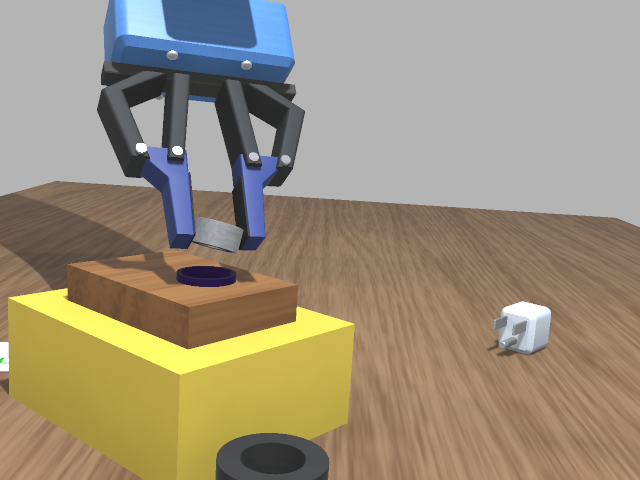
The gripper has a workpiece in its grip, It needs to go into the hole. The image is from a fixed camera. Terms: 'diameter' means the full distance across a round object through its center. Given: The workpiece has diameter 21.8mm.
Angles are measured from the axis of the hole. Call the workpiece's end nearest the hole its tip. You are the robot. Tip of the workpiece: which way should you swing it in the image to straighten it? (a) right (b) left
a

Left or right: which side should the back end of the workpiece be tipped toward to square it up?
Left

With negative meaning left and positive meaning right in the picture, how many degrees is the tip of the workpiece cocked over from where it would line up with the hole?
-13°

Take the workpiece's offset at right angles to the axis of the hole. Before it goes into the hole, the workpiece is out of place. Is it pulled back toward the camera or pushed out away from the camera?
Pulled back

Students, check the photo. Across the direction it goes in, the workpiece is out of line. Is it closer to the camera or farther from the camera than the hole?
Closer

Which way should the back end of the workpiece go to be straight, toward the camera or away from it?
Toward the camera, by 15°.

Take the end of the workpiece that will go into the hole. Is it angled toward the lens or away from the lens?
Toward the lens

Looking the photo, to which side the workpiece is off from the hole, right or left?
Right

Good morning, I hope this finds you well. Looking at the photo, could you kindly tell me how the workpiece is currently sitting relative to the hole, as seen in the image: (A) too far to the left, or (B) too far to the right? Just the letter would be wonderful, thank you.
B
